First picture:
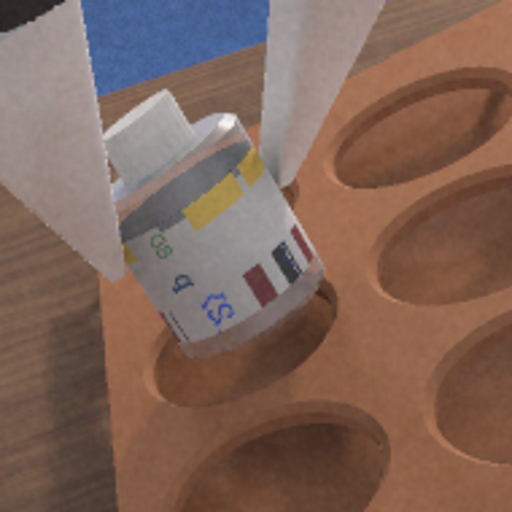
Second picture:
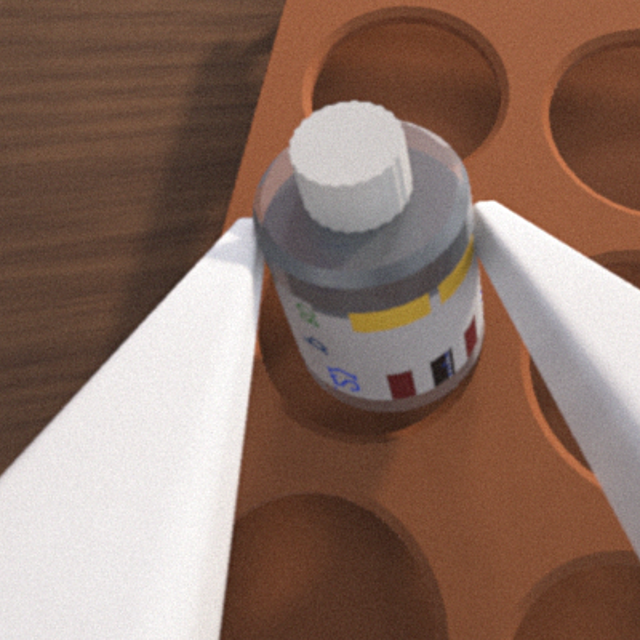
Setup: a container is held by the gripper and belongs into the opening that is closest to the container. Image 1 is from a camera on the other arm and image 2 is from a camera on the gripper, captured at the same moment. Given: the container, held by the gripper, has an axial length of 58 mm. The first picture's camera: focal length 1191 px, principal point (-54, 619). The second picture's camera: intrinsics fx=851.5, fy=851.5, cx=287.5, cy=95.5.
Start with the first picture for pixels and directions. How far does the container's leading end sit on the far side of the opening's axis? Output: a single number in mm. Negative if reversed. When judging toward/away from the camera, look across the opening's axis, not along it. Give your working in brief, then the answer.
The first picture: leading end at (256, 316), opening at (236, 336)
The second picture: leading end at (390, 329), opening at (362, 317)
Let g be the gap along the axis, d the offset away from the first picture's camera, and s the offset to the right in the first picture
s ≈ 6.4 mm
In the first picture it looks 2.4 mm out along the axis: 0.84 g + 0.54 d - 0.01 s = 2.4
In the second picture it looks -3.2 mm out along the axis: 0.29 g + 0.93 d - 0.24 s = -3.2
Solving: g = 5.1 mm, d = -3.4 mm
So: -3.4
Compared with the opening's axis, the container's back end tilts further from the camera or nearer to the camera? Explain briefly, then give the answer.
If it were straight, the container would be seen about 58° from end-on
It's seen about 73° from end-on
Its back end leans 73 - 58 = 15° further from the camera, so its leading end points nearer to the camera
So: Further
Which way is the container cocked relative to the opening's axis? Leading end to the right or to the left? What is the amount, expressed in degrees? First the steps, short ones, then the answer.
Leading end at (256, 316)
50 mm back along its center line: (150, 145)
If it were straight, that would be at (180, 145)
The difference has a component of 26.9 px to the left
At about 4.54 px/mm, that's 26.9 / 4.54 = 5.9 mm
Its back end leans asin(5.9 / 50) = 7° that way, so its leading end points to the right
So: Right, 7°
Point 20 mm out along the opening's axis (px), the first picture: (208, 275)
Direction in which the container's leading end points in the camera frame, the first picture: [0.59, 0.73, 0.35]
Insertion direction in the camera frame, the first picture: [0.50, 0.62, 0.60]
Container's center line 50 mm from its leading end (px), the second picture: (353, 173)
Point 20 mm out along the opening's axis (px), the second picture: (357, 288)
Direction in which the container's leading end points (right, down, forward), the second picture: [0.21, 0.72, 0.66]
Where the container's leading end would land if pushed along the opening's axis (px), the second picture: (391, 335)
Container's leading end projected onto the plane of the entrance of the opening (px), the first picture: (263, 331)
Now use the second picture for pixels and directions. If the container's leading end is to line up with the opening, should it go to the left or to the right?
Left
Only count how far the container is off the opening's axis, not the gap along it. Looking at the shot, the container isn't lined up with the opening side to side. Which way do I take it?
Left
